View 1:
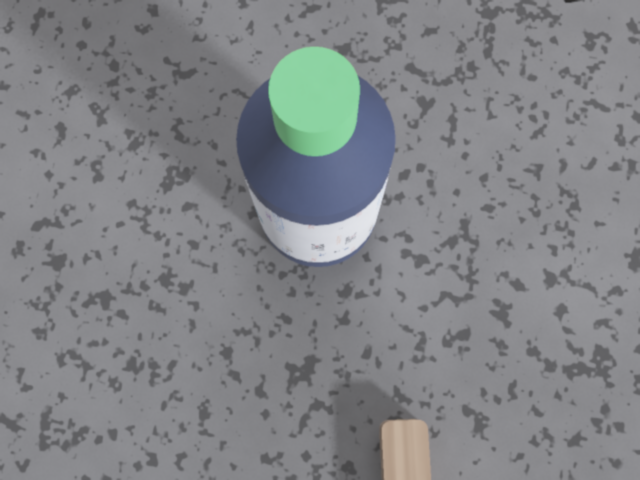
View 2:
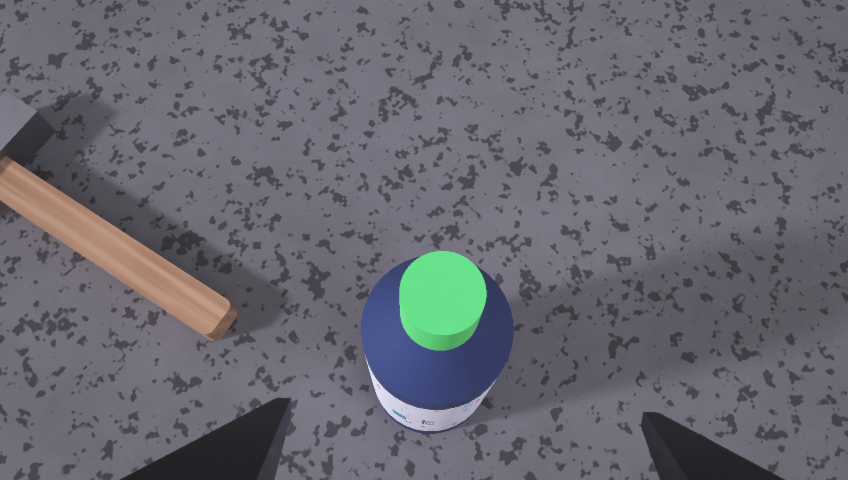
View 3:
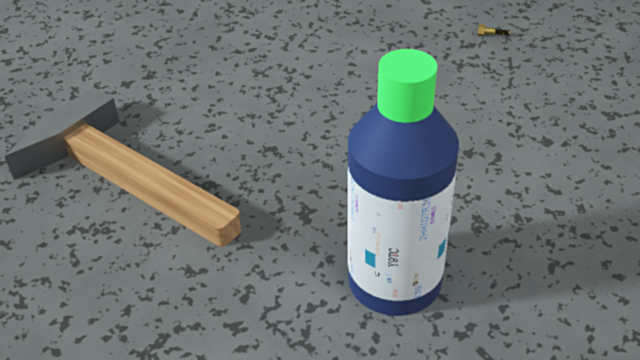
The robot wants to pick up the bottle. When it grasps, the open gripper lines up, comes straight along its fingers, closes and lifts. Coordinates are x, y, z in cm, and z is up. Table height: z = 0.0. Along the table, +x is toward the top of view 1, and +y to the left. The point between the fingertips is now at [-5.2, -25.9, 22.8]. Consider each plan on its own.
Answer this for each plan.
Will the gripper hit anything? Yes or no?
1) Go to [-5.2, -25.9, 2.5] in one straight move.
No
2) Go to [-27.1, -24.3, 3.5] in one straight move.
No
